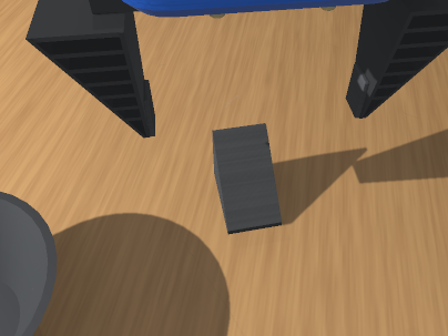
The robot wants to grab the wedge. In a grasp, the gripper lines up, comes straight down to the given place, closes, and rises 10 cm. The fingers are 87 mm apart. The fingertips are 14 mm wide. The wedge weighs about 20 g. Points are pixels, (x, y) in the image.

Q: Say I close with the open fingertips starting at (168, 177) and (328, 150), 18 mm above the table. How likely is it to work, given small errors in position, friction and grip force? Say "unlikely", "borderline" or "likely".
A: likely
